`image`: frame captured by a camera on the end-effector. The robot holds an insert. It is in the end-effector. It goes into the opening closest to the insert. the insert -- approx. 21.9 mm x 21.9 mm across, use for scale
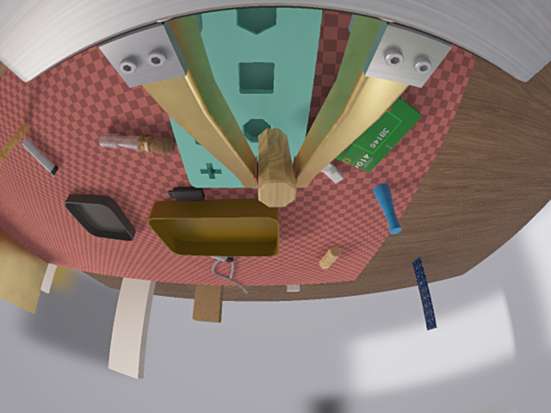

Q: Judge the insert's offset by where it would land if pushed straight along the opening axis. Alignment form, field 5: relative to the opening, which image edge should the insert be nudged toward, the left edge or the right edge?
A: Left edge
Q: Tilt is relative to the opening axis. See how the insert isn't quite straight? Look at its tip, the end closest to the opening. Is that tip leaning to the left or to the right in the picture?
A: Left
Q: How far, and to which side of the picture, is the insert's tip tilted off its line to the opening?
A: 2° to the left
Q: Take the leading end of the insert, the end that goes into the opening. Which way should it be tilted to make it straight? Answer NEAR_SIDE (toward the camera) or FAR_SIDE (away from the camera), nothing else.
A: NEAR_SIDE
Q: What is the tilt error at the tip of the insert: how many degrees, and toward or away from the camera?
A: 5° away from the camera
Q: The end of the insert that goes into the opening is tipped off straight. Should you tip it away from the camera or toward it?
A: toward
